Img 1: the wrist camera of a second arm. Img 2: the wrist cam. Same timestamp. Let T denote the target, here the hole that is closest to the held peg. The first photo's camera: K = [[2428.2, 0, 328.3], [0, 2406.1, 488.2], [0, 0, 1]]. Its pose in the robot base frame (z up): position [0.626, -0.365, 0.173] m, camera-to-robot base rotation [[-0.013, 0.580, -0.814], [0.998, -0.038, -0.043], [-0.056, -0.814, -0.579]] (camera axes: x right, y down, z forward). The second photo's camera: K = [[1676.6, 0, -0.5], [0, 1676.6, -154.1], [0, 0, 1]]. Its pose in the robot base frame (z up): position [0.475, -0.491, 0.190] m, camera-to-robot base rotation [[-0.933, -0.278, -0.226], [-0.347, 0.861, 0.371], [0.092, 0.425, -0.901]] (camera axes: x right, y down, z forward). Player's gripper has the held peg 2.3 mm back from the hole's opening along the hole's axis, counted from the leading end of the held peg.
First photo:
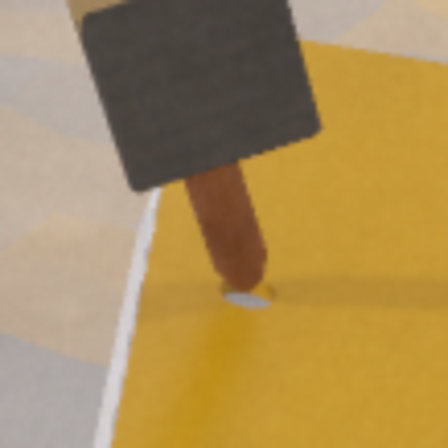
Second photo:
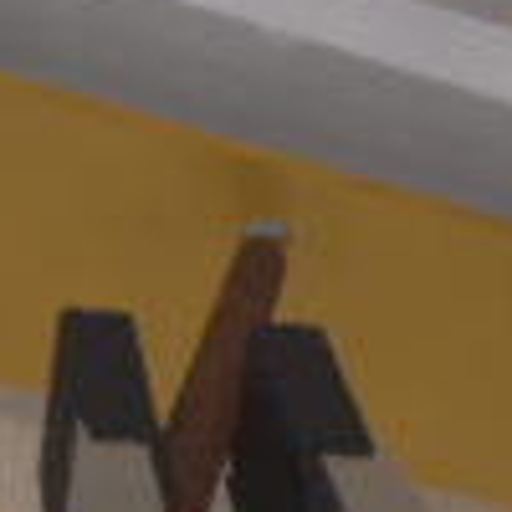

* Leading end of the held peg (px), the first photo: [245, 275]
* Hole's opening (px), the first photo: [248, 291]
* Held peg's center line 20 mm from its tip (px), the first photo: [212, 174]
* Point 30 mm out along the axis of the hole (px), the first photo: [287, 57]
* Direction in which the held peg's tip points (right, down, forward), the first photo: [0.15, 0.47, 0.87]
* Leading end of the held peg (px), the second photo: [265, 250]
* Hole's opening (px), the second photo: [263, 239]
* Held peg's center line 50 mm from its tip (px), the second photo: [185, 470]
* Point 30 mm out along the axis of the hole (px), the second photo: [301, 460]
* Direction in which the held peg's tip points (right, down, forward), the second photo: [0.30, -0.18, 0.94]
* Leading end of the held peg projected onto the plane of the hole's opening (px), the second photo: [262, 235]
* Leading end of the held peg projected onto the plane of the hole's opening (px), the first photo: [242, 292]

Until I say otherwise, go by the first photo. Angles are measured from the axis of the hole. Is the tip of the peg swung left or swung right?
It's swung right.

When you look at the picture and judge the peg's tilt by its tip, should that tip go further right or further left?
The tip should go further left.

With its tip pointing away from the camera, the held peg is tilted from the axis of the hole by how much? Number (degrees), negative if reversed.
+28

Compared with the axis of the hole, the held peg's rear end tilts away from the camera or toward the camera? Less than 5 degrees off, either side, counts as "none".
Toward

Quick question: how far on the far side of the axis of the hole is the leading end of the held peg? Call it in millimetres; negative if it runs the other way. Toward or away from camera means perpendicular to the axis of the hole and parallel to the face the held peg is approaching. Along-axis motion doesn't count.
-0.4

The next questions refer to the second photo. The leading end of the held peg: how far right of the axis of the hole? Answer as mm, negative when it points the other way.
0.0

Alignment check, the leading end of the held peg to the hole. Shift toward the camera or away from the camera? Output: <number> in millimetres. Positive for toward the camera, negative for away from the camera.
-0.7
